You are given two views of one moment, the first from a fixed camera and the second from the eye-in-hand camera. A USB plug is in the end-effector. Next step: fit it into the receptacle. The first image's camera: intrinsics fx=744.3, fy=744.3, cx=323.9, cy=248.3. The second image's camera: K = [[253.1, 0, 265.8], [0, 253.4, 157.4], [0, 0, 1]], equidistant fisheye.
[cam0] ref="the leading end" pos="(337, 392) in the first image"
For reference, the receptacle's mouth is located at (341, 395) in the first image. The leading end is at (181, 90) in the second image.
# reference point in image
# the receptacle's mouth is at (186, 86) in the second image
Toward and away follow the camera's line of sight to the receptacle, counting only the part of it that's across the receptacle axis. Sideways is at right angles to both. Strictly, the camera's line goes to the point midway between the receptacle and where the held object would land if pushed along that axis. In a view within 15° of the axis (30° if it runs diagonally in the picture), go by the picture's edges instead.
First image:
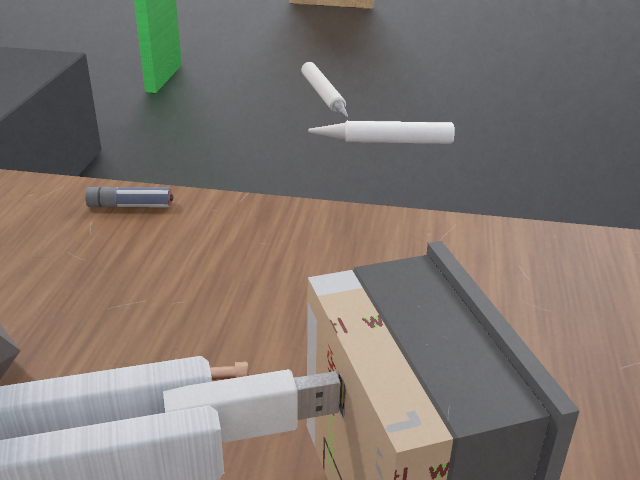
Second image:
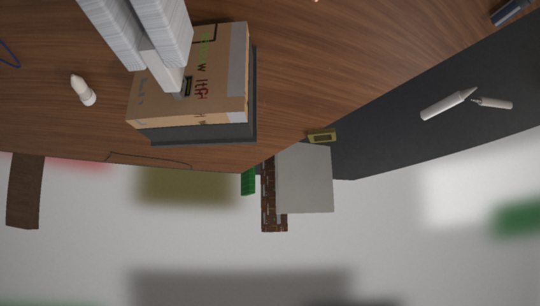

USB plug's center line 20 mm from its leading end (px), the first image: (264, 404)
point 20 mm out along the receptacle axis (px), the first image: (270, 411)
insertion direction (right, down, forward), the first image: [0.95, -0.15, 0.26]
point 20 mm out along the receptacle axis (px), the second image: (174, 65)
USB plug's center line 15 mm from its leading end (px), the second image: (173, 76)
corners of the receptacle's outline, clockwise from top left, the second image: (183, 76), (192, 75), (190, 95), (181, 96)
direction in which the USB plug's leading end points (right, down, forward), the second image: [-0.02, 0.25, 0.97]
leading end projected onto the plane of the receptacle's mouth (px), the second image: (182, 92)
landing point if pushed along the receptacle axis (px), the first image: (343, 390)
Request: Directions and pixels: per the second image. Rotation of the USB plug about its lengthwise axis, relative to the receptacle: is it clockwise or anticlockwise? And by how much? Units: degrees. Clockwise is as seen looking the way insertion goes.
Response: 2 degrees clockwise
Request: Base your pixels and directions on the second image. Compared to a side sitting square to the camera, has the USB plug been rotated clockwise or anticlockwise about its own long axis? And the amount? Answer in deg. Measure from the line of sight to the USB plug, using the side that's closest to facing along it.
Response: 34 degrees clockwise
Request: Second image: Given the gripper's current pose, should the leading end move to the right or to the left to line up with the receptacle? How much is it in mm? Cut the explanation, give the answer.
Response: 3.9 mm right
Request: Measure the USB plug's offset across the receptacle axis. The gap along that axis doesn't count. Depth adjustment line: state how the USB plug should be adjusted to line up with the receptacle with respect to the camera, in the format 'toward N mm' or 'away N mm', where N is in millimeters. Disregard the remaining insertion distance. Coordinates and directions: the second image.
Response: away 2.0 mm
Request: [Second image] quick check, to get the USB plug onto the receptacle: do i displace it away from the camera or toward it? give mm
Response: away from the camera, 2.0 mm
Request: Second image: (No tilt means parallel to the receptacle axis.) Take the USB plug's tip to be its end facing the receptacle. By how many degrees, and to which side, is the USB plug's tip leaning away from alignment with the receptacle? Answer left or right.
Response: 3 degrees, left
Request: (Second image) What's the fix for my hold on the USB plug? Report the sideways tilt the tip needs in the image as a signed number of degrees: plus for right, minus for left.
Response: 3°
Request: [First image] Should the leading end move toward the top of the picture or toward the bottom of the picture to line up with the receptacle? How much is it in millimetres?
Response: 1.2 mm down
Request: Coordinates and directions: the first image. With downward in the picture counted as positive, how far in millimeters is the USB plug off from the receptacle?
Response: -1.2 mm
